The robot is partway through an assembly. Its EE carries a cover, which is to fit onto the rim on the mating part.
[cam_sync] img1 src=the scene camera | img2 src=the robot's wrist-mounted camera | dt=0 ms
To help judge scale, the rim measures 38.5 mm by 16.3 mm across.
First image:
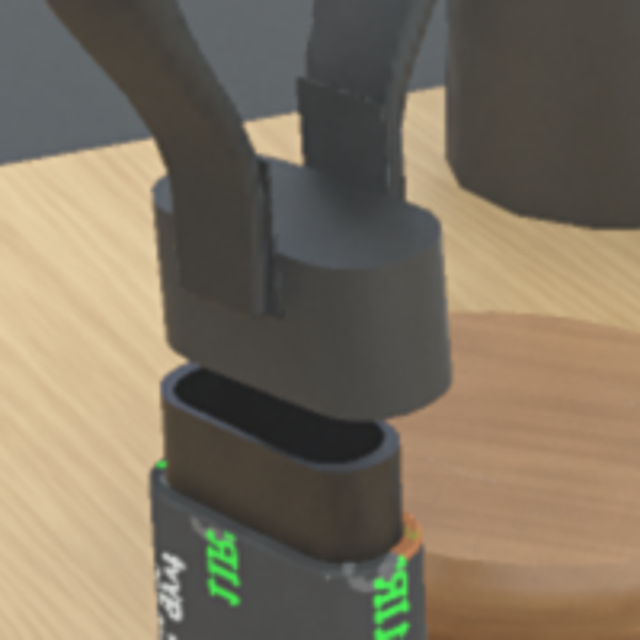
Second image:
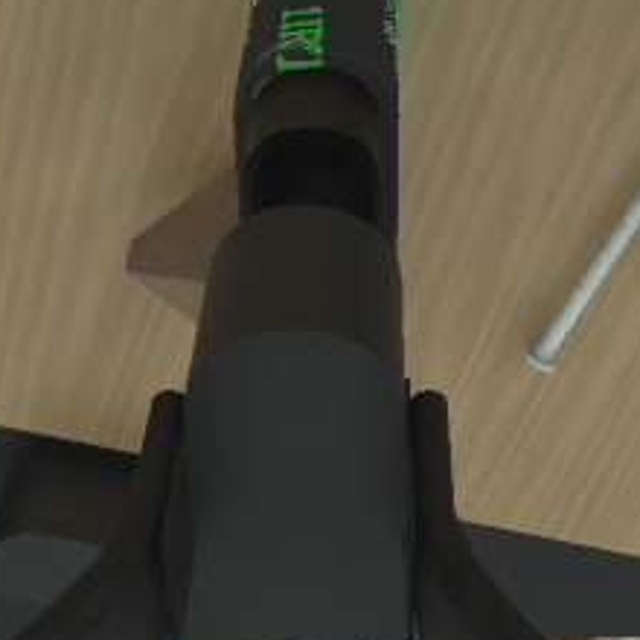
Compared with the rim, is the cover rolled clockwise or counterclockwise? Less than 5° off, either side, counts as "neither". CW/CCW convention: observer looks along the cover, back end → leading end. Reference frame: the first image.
neither

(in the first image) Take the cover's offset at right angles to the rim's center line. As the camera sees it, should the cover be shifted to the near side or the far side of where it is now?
the far side

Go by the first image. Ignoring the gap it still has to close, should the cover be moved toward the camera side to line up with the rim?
No

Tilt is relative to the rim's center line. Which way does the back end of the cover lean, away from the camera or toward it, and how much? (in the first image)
Away from the camera, 2 degrees.

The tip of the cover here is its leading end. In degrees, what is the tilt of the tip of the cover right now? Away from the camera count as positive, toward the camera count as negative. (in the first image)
-2°

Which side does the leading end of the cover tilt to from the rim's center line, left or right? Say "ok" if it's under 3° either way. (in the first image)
ok

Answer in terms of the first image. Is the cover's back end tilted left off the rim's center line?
Yes
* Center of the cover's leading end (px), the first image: [306, 357]
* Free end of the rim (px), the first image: [277, 412]
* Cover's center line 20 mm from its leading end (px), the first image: [294, 227]
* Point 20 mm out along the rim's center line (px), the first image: [270, 286]
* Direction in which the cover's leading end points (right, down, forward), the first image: [0.15, 0.94, 0.31]
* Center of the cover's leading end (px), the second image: [307, 363]
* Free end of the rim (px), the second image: [313, 262]
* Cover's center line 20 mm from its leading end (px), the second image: [299, 483]
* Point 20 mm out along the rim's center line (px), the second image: [306, 371]
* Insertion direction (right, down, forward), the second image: [0.00, -0.53, 0.85]
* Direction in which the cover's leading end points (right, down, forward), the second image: [0.00, -0.49, 0.87]
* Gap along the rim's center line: 11.3 mm
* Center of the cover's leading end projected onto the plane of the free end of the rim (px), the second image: [311, 303]
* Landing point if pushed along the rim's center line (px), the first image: [309, 428]
